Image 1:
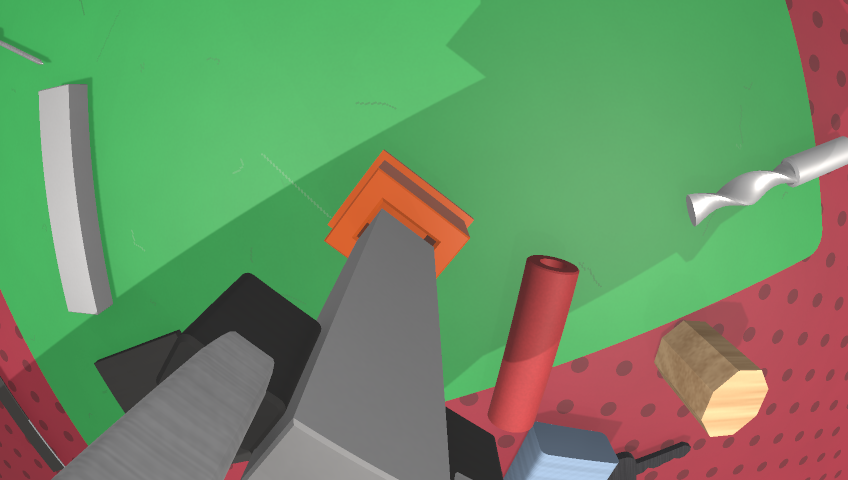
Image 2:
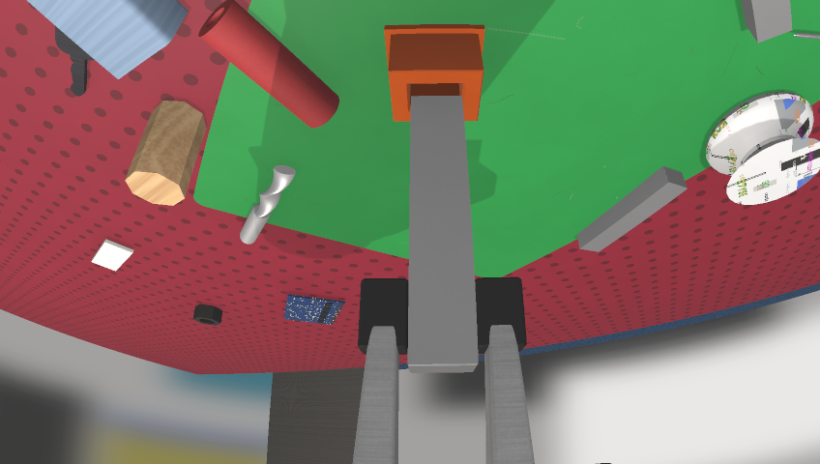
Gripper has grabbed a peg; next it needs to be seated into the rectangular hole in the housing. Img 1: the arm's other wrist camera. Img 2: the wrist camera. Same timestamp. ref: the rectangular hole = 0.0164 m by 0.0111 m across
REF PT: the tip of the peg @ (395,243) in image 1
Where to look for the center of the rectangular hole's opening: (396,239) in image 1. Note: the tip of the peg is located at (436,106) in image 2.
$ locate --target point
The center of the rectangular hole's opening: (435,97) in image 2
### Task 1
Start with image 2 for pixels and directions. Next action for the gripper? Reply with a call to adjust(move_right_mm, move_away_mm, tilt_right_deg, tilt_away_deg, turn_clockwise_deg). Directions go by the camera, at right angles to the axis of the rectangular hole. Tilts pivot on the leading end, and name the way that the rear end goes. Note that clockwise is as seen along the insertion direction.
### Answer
adjust(0.0, 0.0, 0, 0, 0)
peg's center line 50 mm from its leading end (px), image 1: (373,344)
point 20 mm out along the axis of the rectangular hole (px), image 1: (390,265)
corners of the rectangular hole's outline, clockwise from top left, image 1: (382,201), (436,242), (408,275), (356,237)
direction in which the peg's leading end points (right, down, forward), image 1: [0.00, -0.26, 0.96]
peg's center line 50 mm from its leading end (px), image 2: (440,254)
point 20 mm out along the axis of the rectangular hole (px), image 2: (437,147)
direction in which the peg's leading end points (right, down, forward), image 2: [0.01, -0.89, 0.46]
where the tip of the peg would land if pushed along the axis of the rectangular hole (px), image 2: (436,97)
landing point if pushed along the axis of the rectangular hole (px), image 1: (396,239)

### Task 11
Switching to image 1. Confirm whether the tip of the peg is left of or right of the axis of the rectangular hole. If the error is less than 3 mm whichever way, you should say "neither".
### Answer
neither
